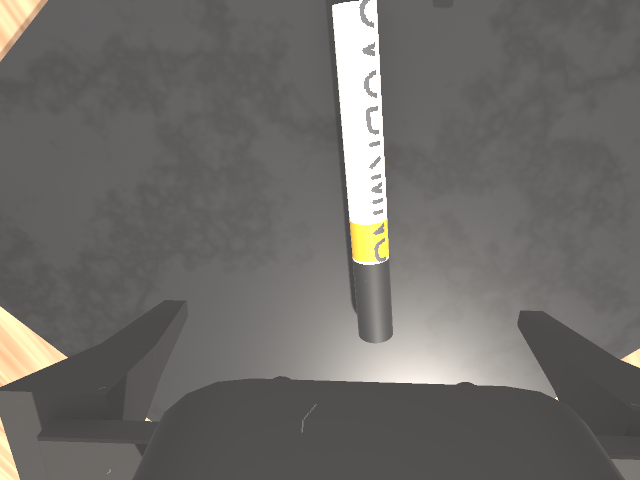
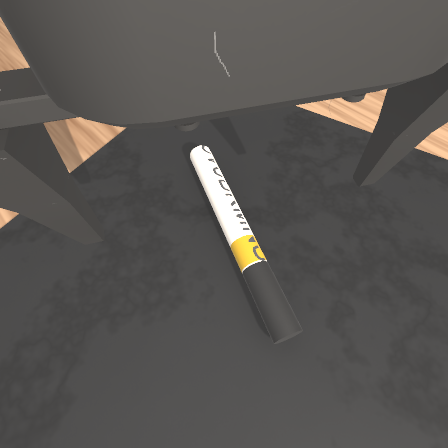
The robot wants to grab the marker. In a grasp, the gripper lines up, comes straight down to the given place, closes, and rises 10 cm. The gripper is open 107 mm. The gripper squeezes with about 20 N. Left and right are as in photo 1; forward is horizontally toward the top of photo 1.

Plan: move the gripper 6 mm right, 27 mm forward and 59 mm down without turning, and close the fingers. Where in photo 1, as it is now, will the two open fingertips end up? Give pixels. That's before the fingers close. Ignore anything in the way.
[235, 179] and [490, 186]

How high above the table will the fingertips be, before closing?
5 mm

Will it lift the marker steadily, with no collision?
Yes.
